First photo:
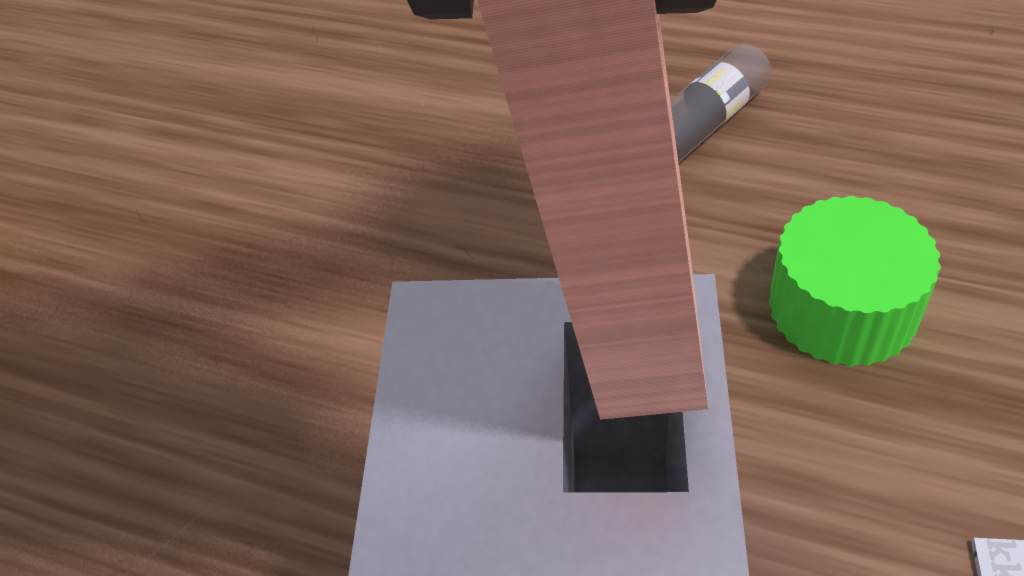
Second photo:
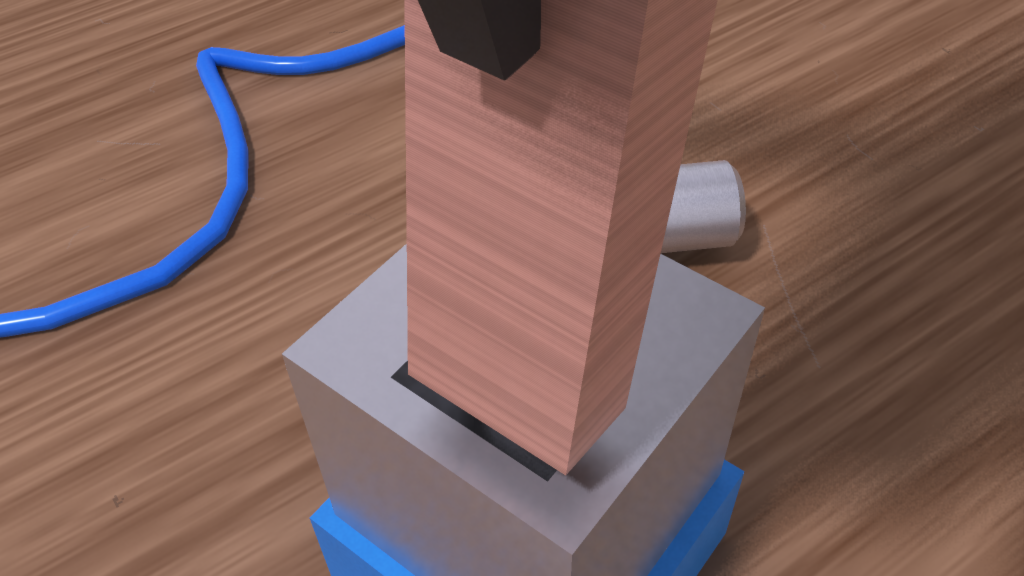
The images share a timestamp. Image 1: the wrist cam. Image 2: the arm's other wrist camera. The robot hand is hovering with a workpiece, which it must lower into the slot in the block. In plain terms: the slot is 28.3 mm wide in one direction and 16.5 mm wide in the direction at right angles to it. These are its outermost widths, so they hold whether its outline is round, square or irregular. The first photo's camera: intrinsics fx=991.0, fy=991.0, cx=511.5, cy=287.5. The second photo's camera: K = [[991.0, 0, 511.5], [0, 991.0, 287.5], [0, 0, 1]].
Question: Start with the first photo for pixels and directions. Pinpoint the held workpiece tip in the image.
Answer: (648, 336)

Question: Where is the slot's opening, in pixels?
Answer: (622, 401)

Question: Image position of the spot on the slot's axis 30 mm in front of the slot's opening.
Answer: (622, 263)

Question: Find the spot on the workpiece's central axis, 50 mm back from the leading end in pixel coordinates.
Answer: (589, 41)

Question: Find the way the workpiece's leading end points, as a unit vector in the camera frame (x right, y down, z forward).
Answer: [0.22, 0.62, 0.75]

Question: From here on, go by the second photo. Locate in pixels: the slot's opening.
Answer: (502, 387)

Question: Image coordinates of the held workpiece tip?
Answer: (515, 392)

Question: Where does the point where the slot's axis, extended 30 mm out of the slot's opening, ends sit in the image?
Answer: (494, 244)

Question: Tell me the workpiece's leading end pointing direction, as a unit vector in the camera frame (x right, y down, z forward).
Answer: [-0.07, 0.72, 0.69]

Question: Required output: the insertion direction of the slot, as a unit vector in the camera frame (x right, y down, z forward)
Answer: [0.02, 0.65, 0.76]

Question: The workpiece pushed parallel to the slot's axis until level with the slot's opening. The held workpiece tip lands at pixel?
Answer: (516, 425)

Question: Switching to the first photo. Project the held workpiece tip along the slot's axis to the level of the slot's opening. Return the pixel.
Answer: (647, 368)

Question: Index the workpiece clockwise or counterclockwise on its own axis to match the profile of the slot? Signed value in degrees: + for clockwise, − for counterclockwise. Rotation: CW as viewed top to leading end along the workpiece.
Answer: 1

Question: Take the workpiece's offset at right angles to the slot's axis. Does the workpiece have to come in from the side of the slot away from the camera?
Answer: Yes

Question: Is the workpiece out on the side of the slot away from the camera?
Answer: Yes

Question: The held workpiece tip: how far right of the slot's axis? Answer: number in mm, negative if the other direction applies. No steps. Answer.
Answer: 3.4

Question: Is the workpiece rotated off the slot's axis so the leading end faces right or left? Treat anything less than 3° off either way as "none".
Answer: Right
